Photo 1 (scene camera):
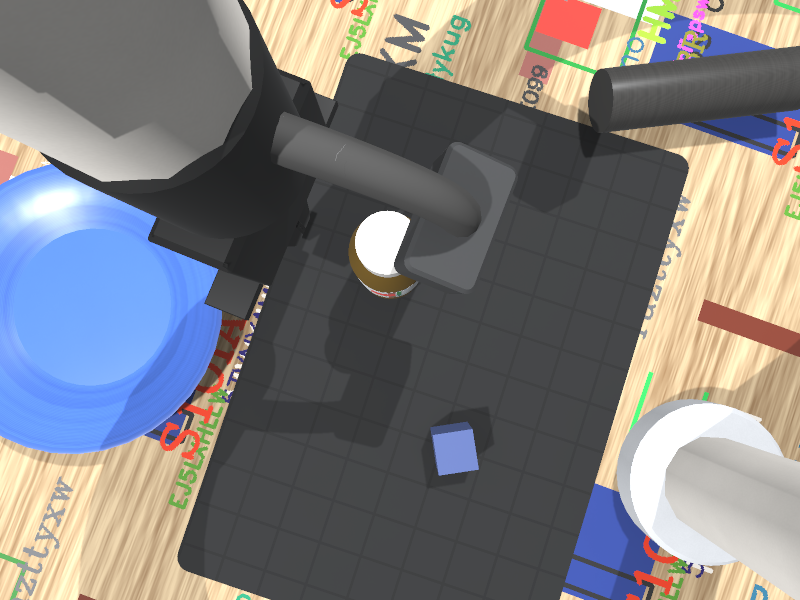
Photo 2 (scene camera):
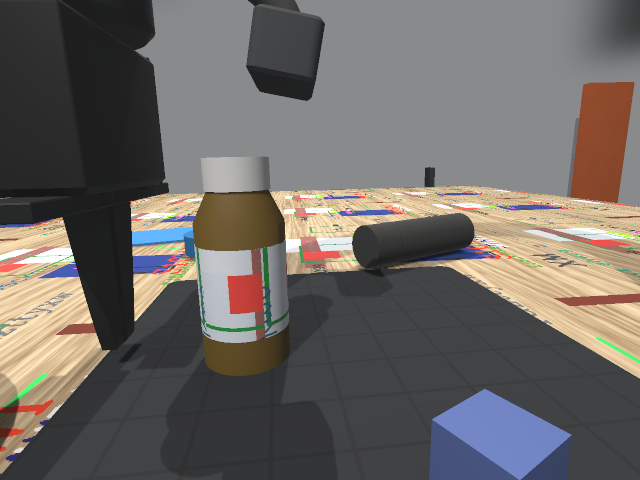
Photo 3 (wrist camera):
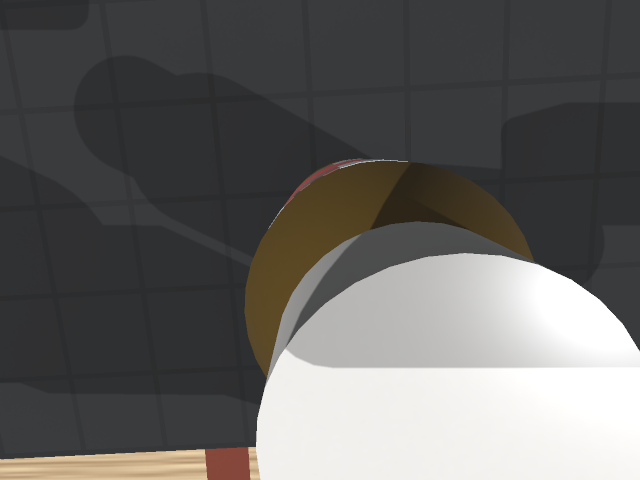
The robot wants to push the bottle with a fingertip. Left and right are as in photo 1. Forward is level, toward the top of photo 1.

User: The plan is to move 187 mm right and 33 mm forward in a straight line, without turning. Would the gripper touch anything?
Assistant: Yes.
